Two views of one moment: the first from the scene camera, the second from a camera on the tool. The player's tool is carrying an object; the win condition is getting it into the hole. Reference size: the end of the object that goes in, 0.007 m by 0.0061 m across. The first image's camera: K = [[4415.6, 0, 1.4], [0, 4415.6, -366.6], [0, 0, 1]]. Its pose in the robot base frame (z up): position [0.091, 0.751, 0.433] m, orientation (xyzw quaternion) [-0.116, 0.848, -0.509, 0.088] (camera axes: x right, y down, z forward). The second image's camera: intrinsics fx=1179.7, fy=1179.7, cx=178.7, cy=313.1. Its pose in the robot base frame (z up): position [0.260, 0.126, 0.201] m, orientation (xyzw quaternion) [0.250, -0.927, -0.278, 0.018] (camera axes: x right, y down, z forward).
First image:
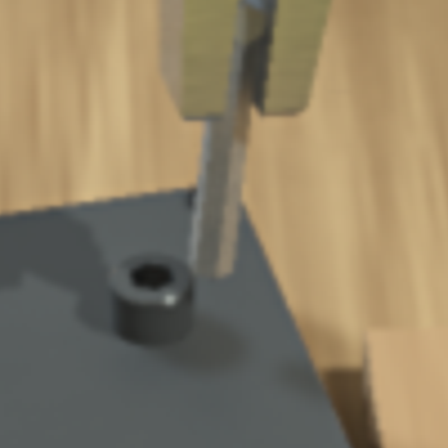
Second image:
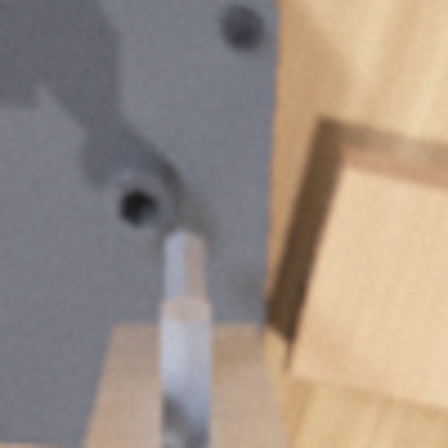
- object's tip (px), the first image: (210, 268)
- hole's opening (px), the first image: (151, 276)
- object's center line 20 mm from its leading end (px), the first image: (222, 158)
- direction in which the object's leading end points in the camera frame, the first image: [-0.07, 0.89, 0.44]
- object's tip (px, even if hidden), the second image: (184, 247)
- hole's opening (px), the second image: (138, 209)
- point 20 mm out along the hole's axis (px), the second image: (120, 268)
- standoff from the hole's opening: 3.5 mm
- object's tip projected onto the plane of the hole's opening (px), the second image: (186, 237)
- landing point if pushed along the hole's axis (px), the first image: (210, 287)

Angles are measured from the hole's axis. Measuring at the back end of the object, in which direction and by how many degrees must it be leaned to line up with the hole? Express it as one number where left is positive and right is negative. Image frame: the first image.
+6°

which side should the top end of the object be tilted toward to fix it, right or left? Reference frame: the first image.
left

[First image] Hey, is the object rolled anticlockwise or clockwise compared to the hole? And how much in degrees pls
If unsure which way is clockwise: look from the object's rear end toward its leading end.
Unclear from this view: probably between 16° clockwise and 13° anticlockwise. A closer look or another angle would help.

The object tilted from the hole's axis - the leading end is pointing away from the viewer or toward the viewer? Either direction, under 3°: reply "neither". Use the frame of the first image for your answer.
neither

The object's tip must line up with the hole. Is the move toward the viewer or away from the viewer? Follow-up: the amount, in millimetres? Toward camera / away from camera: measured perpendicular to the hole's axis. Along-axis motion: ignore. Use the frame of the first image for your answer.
2.8 mm away

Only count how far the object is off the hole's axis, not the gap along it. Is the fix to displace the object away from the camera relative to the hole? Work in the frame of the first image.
Yes

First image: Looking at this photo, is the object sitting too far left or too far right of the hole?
It's sitting too far right.

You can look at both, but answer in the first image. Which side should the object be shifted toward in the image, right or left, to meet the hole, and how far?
Left, 9.0 mm

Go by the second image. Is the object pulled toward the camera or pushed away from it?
pushed

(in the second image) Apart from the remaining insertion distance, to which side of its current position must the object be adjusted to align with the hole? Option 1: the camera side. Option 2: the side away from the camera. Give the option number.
1
